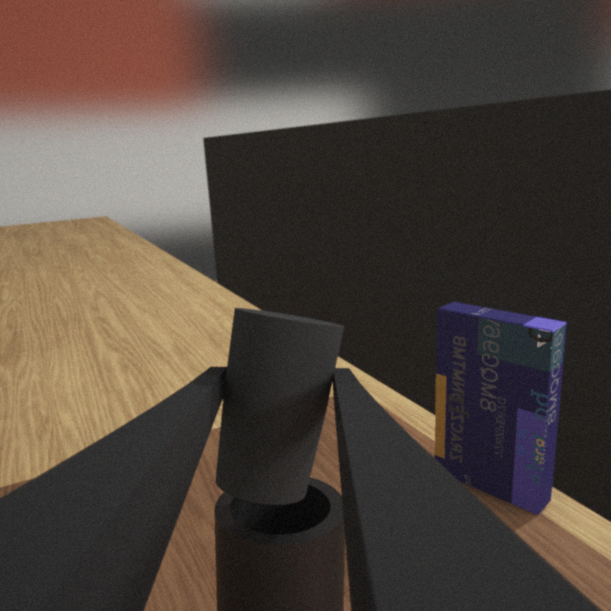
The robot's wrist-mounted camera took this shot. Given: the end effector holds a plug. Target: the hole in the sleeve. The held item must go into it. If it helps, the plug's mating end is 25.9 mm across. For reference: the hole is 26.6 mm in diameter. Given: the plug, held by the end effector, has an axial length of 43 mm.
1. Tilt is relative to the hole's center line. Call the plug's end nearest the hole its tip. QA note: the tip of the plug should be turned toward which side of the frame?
Right
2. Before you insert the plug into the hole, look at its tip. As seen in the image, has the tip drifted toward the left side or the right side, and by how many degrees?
The left side, 10 degrees
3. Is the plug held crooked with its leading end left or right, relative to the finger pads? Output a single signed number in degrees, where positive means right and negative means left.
-9
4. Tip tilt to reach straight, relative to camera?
9° away from the camera.
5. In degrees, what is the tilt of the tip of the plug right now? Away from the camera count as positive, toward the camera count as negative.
-9°
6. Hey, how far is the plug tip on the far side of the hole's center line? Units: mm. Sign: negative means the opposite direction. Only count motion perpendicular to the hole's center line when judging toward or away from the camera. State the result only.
-7
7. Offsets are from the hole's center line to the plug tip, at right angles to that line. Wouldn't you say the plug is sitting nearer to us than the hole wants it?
Yes
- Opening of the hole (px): (280, 505)
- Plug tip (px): (260, 485)
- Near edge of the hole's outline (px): (281, 534)
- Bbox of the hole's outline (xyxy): [229, 480, 330, 534]
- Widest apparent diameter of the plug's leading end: 91 px
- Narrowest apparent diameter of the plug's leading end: 32 px
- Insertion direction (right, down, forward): [-0.01, 0.98, 0.18]
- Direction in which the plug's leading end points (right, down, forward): [-0.17, 0.99, 0.02]
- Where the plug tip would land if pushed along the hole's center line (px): (261, 519)
